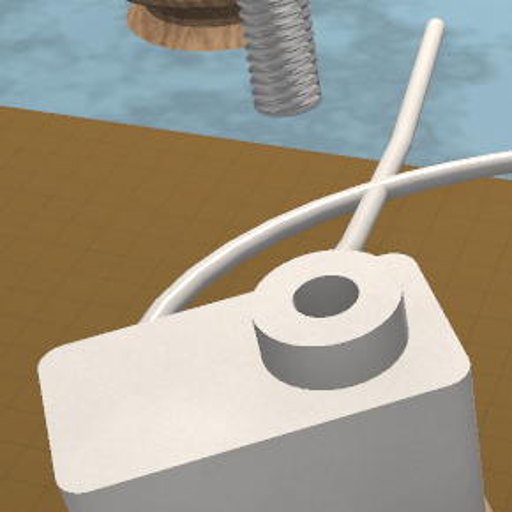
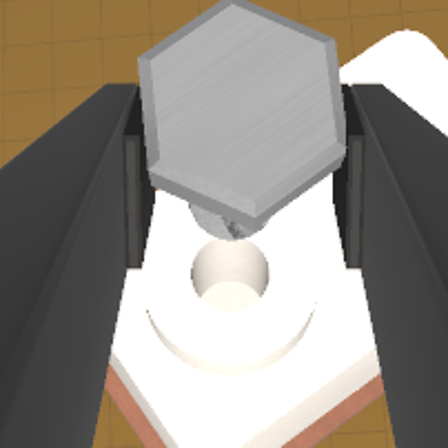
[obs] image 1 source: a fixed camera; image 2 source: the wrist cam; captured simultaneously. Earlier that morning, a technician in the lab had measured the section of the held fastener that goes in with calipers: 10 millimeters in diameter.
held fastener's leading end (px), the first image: (288, 104)
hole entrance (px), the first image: (325, 296)
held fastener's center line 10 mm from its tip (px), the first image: (278, 34)
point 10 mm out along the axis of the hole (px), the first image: (315, 244)
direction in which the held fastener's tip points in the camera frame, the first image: [0.11, 0.81, 0.57]
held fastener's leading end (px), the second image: (231, 197)
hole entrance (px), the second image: (230, 273)
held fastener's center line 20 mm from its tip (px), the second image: (235, 161)
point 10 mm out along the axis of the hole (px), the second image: (230, 253)
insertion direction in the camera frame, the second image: [-0.01, 0.36, 0.93]
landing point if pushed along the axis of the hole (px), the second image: (231, 275)
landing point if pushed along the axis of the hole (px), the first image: (325, 294)
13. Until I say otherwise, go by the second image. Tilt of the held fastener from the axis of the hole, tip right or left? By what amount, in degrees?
1° left
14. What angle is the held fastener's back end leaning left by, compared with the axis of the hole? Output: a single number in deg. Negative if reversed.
-1
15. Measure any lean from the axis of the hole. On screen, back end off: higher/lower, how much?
Lower, 8°
